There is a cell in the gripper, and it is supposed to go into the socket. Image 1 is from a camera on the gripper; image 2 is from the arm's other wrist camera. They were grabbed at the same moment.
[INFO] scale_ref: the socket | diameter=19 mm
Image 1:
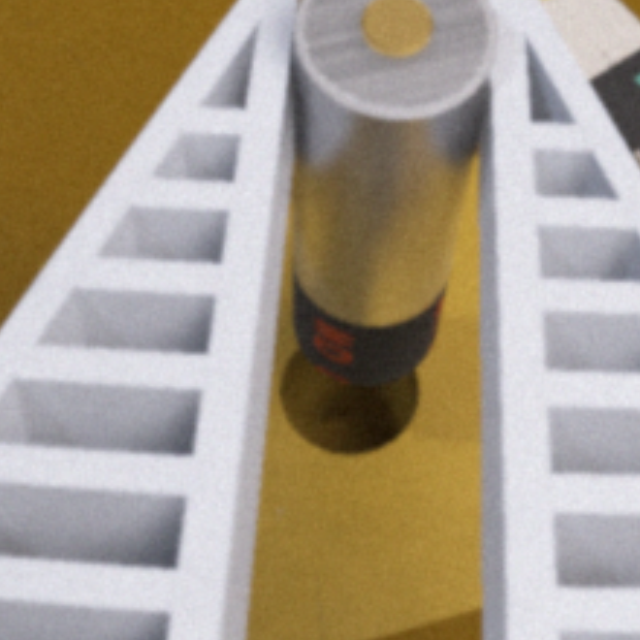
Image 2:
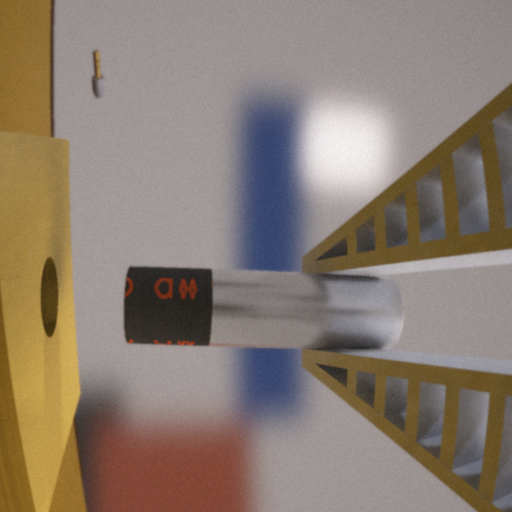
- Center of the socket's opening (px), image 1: (349, 389)
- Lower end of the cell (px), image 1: (365, 319)
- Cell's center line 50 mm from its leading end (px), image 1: (387, 115)
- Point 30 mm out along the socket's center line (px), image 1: (350, 288)
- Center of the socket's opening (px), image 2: (50, 297)
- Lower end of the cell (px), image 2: (127, 304)
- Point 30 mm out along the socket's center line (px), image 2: (177, 297)
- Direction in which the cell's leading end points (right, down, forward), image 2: [-1.00, -0.03, 0.00]
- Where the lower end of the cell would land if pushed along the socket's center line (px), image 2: (51, 304)
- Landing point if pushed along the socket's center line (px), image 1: (363, 378)

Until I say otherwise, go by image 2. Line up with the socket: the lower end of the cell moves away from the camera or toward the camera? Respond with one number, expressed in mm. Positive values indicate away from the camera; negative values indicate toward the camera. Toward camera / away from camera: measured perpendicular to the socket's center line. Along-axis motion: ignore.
-1.7

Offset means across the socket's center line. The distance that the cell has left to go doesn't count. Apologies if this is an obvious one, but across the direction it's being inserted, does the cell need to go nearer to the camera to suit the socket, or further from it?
nearer

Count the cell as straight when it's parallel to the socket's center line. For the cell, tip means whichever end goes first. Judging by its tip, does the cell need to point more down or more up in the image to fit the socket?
down

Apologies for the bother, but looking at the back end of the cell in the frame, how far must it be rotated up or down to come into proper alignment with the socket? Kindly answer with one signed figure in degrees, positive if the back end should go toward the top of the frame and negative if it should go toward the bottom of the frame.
+2°

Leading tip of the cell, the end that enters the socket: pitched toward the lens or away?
Away
